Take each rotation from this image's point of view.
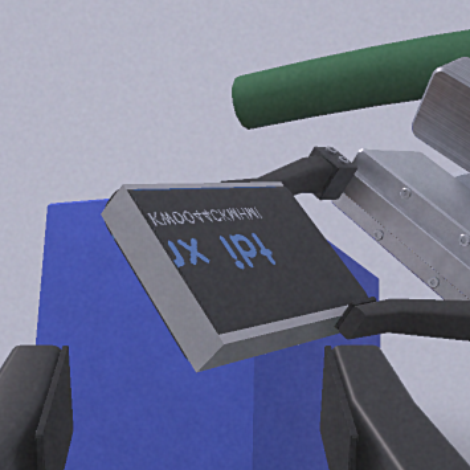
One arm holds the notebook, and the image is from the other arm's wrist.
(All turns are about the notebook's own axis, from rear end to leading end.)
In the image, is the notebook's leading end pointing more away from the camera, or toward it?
toward

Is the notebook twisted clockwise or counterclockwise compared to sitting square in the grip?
clockwise

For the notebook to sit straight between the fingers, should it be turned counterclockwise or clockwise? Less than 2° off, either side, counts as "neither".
counterclockwise
